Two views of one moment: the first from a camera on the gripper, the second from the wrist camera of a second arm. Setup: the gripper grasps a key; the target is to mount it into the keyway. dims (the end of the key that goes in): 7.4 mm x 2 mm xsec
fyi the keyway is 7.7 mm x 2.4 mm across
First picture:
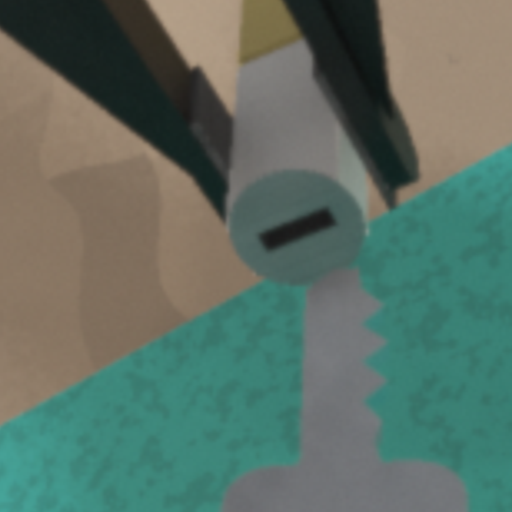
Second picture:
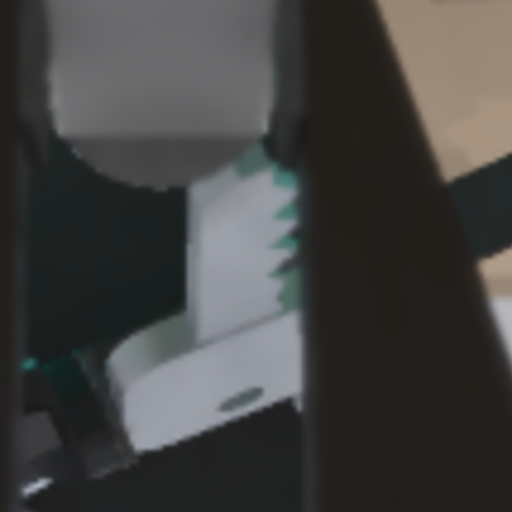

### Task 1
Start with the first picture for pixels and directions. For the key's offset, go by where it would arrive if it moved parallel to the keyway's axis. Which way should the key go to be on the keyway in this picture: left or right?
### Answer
left
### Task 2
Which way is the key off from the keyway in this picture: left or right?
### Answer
right
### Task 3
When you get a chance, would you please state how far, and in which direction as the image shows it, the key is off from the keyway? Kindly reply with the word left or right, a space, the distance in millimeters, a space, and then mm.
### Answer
right 5 mm
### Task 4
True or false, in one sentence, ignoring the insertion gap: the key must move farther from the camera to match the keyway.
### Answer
True, it must move farther from the camera.
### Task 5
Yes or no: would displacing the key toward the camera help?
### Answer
No
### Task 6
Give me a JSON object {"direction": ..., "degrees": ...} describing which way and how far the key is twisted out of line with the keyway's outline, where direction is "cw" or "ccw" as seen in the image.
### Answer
{"direction": "cw", "degrees": 22}
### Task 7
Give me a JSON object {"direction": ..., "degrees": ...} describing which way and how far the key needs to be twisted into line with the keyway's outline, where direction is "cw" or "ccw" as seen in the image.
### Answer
{"direction": "ccw", "degrees": 22}
